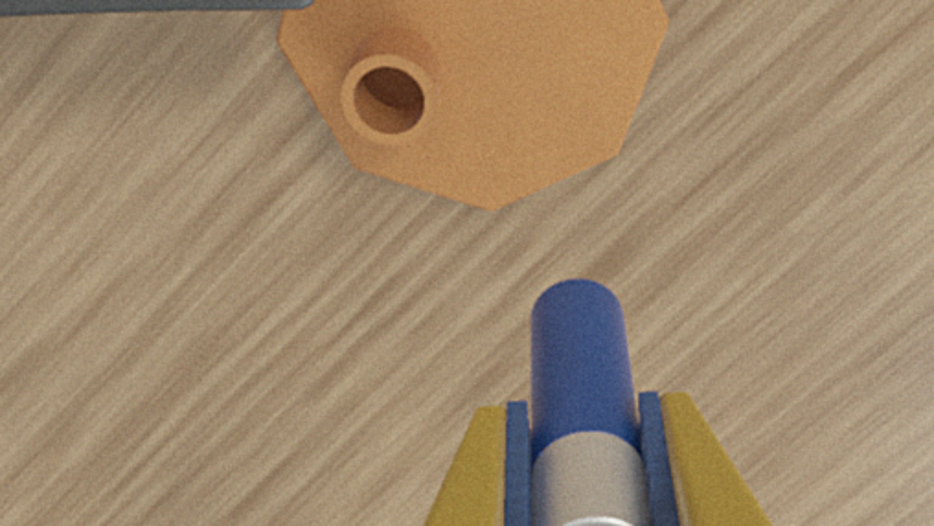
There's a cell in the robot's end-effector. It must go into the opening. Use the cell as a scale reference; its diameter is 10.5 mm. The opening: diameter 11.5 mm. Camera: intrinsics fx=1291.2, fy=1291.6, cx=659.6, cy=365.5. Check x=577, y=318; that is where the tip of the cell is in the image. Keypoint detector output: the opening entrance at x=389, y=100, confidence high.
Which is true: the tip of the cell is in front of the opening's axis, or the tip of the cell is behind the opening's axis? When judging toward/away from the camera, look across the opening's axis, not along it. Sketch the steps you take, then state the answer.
Tip at x=577, y=318, opening at x=389, y=100
Gap along the axis ≈ 78.8 mm
Pushed straight in, it lands at x=560, y=90
Its miss has a component of 32.9 px toward the viewer
Scale that way ≈ 5.88 px/mm
Offset = 32.9 / 5.88 = 5.6 mm
Answer: in front
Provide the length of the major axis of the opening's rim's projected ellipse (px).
73 px
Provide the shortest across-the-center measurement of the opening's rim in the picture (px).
66 px
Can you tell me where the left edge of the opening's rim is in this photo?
x=353, y=96
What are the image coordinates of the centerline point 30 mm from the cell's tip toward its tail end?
x=588, y=473
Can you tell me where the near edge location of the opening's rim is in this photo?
x=391, y=66
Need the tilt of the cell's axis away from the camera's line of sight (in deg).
28 degrees
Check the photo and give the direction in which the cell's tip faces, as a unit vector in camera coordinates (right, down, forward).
[-0.09, -0.51, 0.86]
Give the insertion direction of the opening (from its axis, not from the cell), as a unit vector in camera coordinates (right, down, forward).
[-0.09, -0.51, 0.86]
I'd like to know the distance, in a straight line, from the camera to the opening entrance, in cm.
22.0 cm
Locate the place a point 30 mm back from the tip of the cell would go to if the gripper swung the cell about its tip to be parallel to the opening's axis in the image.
x=588, y=473
